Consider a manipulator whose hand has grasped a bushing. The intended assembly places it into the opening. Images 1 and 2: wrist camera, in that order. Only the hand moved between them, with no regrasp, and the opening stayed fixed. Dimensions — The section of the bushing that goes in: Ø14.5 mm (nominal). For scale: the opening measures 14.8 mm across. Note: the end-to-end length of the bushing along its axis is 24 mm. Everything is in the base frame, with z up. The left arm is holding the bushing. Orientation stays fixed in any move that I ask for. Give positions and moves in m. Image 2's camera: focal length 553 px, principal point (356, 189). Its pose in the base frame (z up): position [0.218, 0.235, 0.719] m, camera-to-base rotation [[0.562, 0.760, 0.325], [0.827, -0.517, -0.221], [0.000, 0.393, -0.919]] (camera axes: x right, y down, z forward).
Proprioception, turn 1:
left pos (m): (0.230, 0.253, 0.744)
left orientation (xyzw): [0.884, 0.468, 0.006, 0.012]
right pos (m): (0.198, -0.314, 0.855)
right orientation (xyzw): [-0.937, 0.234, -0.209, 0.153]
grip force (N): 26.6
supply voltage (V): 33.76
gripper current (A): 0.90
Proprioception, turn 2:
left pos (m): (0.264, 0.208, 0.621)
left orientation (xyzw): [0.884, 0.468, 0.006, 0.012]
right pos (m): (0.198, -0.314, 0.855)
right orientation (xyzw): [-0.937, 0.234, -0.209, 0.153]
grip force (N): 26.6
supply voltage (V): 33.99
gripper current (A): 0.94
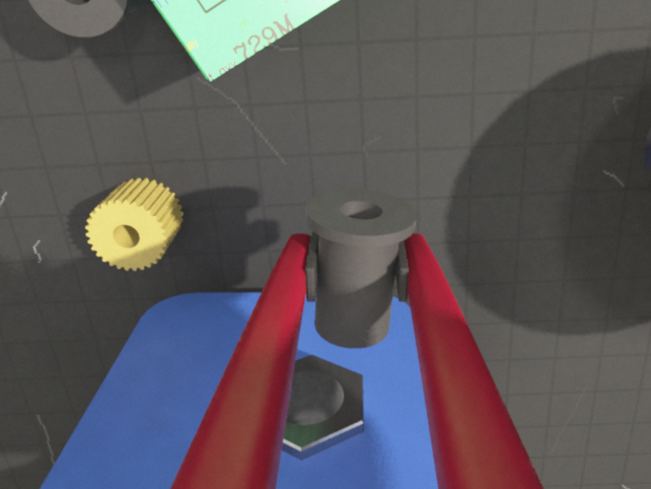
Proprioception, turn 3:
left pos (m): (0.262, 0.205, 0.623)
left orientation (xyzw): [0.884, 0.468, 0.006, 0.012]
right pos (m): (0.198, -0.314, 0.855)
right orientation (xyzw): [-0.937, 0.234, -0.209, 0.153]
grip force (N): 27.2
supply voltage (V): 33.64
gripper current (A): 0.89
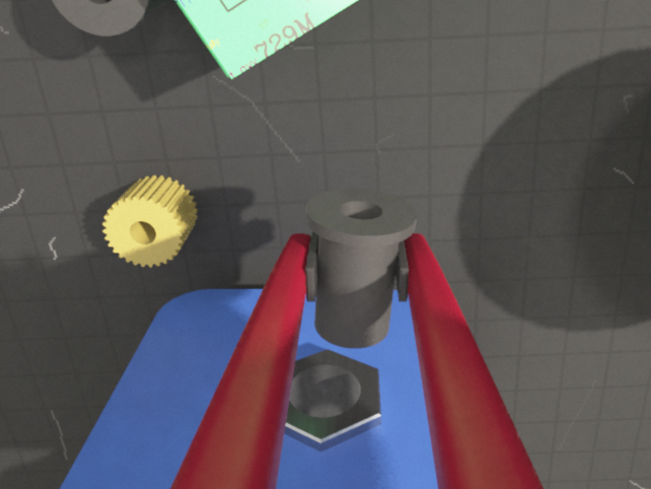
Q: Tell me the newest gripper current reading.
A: 0.89 A

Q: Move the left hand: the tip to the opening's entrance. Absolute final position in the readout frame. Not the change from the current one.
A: (0.272, 0.191, 0.623)

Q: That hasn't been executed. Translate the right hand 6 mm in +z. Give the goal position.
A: (0.198, -0.314, 0.861)
